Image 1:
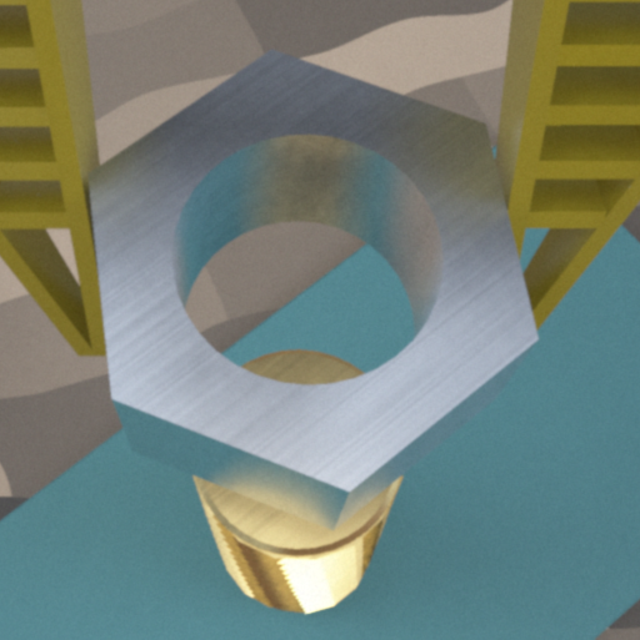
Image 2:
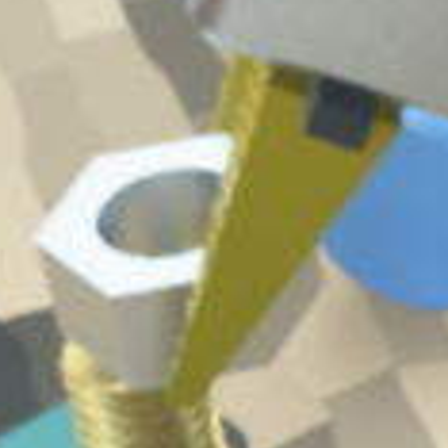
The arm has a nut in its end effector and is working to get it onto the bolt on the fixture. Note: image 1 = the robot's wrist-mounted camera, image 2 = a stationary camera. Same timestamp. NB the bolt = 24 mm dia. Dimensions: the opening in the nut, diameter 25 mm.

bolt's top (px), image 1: [297, 448]
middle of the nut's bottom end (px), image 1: [299, 326]
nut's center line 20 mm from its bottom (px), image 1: [307, 256]
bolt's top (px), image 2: [129, 345]
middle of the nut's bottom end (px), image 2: [193, 310]
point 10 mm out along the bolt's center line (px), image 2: [117, 297]
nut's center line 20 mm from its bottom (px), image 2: [170, 214]
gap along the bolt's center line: 6.0 mm
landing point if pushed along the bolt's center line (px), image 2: [200, 338]
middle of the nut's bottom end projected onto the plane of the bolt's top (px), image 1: [298, 344]

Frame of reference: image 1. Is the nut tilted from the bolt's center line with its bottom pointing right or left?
left

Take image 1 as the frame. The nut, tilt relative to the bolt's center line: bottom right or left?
left

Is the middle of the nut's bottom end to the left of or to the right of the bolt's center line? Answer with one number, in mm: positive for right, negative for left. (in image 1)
0.1

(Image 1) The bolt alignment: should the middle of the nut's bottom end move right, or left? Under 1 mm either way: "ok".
ok

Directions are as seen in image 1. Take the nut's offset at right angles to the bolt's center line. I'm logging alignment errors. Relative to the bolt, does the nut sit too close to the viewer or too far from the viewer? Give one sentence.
It sits too far from the viewer.
